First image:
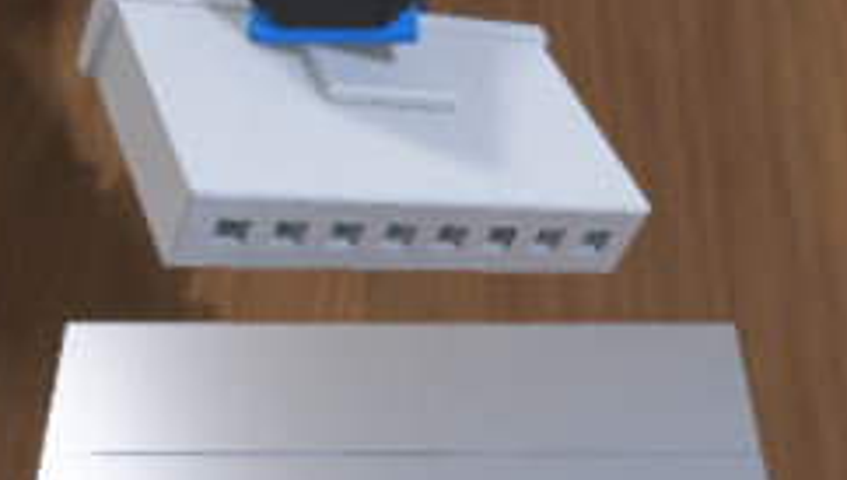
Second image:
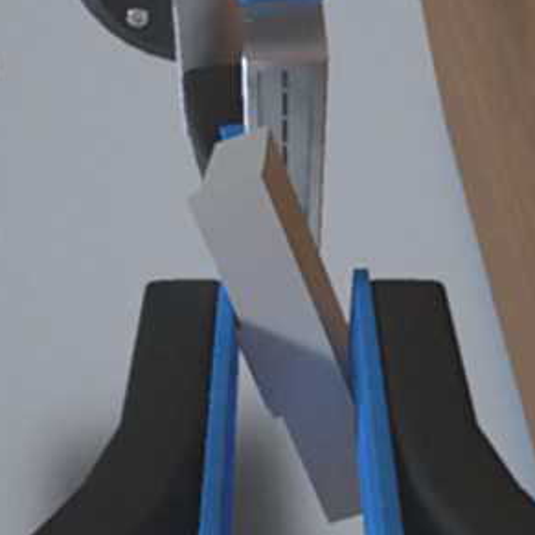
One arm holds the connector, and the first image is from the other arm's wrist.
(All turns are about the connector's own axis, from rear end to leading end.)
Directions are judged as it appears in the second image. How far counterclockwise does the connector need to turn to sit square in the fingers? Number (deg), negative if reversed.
-21
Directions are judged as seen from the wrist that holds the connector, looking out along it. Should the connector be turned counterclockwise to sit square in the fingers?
No
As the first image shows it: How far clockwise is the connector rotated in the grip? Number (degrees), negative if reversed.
21
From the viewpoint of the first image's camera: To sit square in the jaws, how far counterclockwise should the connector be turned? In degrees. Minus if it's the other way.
21
